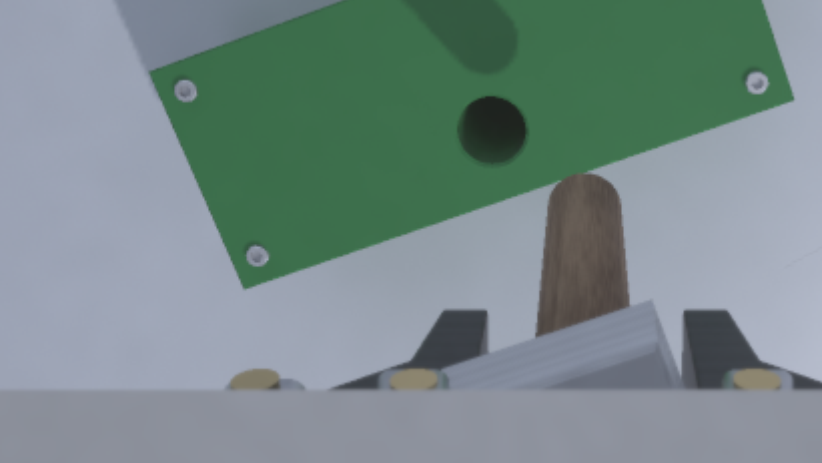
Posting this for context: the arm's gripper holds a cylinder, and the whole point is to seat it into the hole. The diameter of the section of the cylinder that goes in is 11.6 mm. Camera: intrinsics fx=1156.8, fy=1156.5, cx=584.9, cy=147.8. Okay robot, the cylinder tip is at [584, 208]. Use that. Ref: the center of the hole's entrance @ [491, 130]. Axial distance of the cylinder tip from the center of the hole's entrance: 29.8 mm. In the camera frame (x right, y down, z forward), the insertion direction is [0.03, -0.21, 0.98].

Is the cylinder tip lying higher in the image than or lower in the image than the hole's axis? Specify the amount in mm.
Lower, 6.3 mm
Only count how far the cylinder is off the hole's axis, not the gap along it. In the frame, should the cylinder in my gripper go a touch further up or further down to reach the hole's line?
up
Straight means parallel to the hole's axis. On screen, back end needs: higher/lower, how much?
Higher, 4°
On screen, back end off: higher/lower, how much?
Lower, 4°
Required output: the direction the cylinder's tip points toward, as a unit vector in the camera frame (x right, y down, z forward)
[0.00, -0.28, 0.96]
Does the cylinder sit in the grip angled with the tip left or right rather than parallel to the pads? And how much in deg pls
0°
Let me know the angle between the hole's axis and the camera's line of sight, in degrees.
13°
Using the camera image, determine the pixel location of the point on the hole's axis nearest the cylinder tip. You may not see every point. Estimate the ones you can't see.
[470, 168]
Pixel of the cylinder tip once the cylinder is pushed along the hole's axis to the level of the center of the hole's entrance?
[589, 165]
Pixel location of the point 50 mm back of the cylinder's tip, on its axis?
[584, 352]
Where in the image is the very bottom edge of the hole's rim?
[491, 164]
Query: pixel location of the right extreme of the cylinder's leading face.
[621, 207]
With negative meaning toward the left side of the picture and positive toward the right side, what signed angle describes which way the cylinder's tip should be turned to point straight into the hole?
+2°
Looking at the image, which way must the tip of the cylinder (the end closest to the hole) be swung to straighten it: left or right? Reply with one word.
right
